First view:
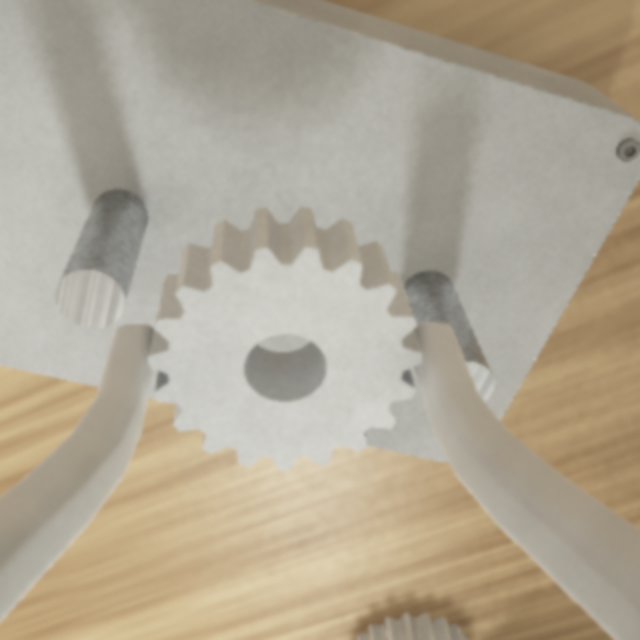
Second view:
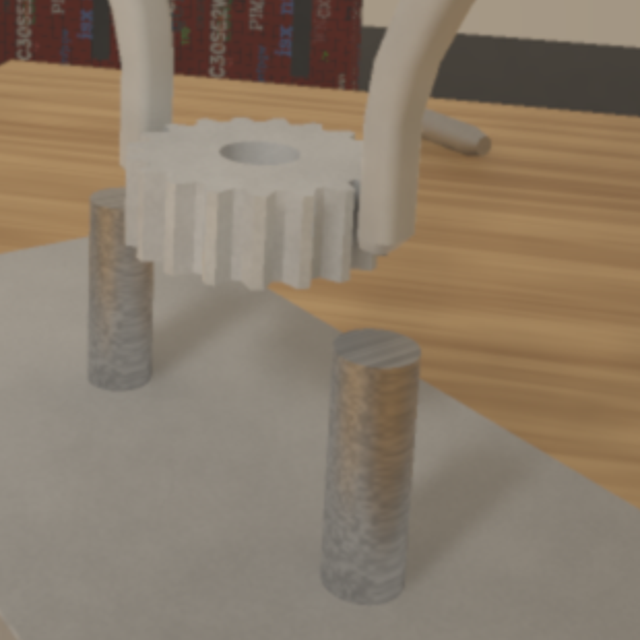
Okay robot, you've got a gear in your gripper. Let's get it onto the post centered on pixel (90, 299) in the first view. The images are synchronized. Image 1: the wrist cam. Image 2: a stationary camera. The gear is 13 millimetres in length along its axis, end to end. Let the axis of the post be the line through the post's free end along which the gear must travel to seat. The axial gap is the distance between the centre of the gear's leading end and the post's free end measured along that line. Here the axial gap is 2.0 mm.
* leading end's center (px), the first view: (282, 320)
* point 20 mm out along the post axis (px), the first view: (63, 376)
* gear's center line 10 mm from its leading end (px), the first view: (284, 357)
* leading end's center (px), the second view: (256, 236)
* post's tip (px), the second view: (122, 197)
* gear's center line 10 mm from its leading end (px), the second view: (259, 171)
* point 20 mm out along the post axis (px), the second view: (125, 78)
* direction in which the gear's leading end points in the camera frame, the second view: [-0.04, 0.98, 0.20]
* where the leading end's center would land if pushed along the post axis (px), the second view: (256, 250)
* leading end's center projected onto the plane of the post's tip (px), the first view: (282, 313)
